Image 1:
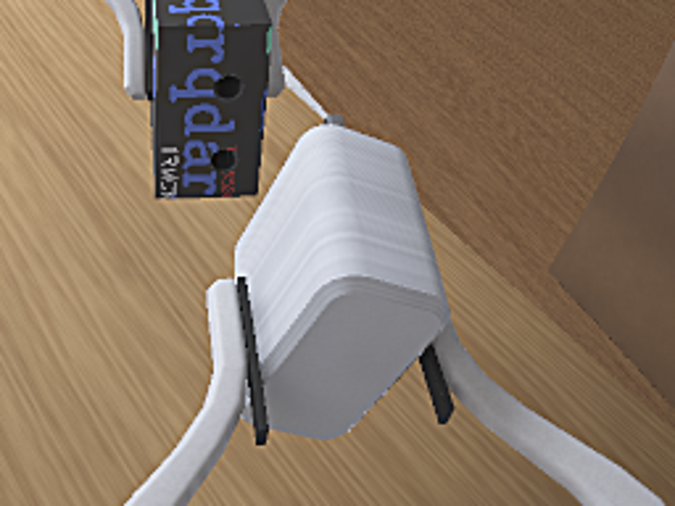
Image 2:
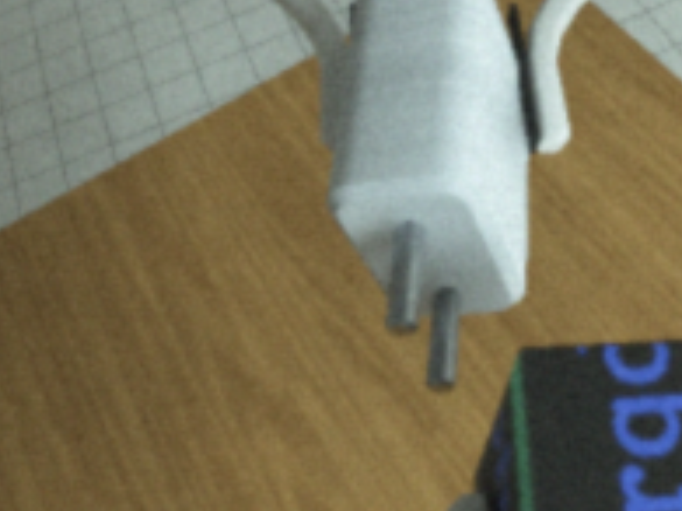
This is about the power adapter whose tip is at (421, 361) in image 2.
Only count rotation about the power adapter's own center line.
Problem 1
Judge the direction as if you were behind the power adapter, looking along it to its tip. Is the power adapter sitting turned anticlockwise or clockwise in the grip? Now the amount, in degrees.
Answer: 21 degrees clockwise
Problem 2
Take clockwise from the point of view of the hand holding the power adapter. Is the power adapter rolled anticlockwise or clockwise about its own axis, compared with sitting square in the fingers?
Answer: clockwise
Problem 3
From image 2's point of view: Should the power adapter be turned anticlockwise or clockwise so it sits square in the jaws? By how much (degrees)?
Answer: 21 degrees clockwise
